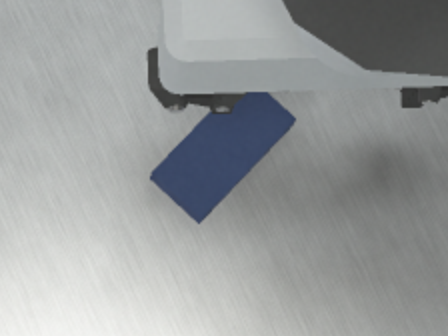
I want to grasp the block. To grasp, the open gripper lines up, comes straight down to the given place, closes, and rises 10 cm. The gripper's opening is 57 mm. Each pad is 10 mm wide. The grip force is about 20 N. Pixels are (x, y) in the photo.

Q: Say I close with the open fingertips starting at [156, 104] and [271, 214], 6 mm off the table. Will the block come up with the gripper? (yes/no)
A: yes
